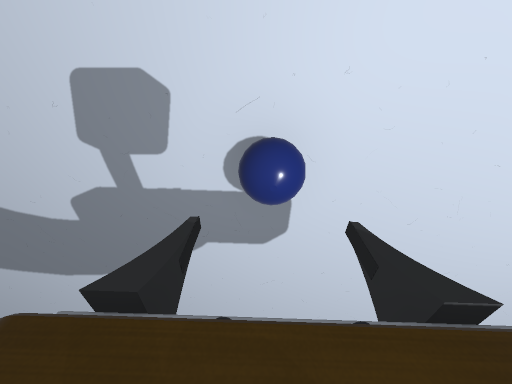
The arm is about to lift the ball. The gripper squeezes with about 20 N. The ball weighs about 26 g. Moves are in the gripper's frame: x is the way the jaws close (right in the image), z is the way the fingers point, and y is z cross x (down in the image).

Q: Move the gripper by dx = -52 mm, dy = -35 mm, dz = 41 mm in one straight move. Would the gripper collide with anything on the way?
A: Yes.

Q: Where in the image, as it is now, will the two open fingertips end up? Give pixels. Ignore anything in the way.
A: [128, 132] and [254, 136]

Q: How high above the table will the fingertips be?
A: 16 mm

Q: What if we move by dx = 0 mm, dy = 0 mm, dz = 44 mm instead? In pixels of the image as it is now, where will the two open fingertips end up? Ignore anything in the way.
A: [216, 182] and [323, 186]

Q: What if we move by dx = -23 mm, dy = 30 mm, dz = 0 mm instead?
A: [169, 258] and [296, 262]
